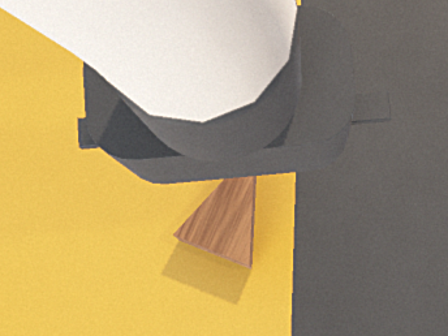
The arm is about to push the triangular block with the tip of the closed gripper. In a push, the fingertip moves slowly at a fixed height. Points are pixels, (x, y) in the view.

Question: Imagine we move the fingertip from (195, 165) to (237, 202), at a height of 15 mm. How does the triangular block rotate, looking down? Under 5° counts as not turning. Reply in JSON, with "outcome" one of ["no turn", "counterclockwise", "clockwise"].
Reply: {"outcome": "clockwise"}
